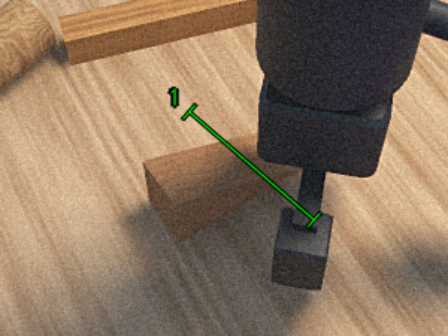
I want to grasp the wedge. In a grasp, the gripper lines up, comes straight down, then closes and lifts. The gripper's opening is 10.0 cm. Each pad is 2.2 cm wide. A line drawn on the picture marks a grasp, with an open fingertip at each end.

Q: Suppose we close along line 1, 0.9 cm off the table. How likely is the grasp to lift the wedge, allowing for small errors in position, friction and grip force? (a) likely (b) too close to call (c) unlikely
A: a
